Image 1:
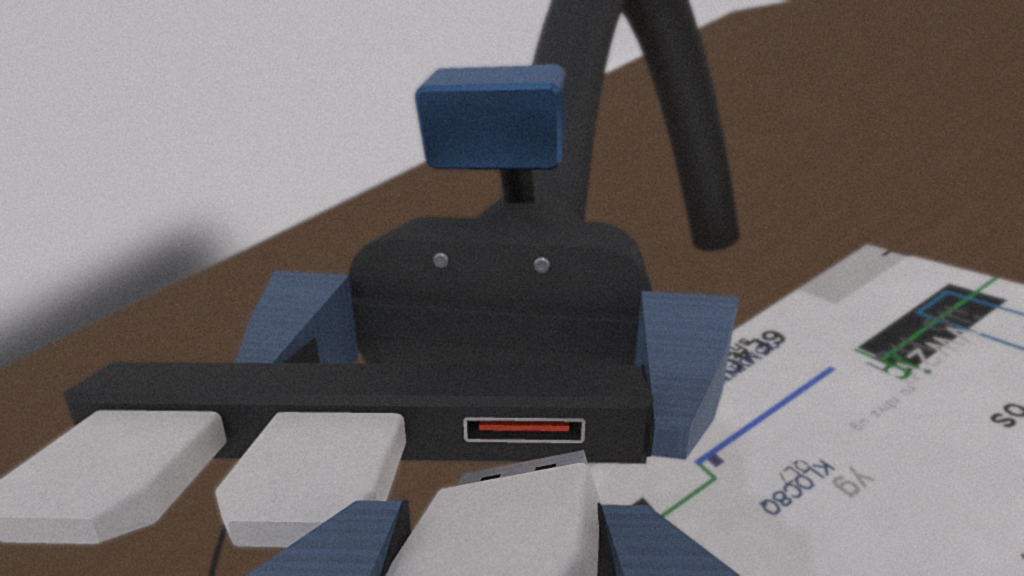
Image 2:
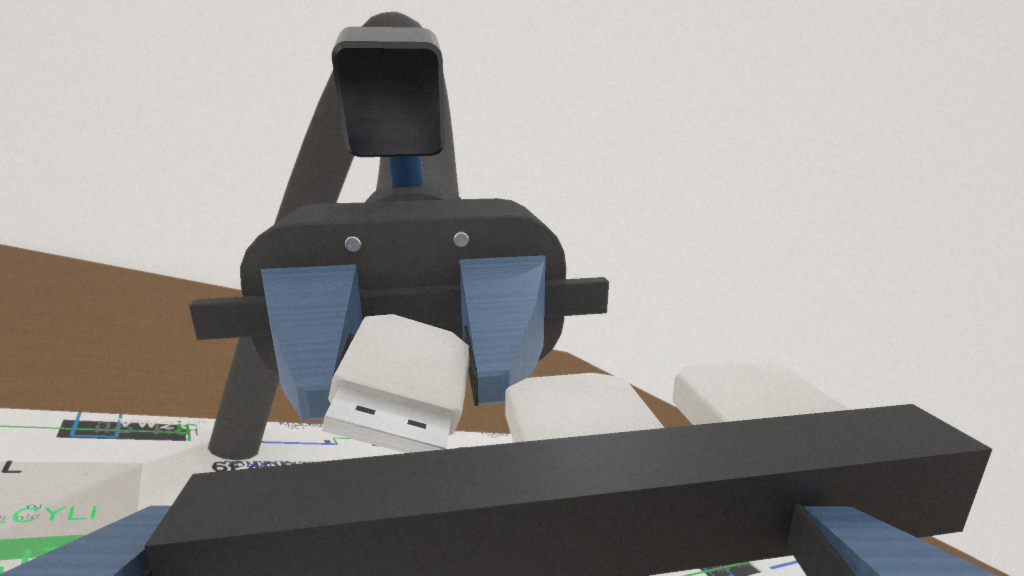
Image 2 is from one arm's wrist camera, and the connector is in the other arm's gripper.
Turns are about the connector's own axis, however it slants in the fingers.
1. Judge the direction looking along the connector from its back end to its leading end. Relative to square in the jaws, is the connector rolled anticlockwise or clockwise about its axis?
Anticlockwise

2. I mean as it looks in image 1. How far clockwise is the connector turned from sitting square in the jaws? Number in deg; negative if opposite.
-18

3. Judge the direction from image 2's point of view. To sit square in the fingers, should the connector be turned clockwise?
No

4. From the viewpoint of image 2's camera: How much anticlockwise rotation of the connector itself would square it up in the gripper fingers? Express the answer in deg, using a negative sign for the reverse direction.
18
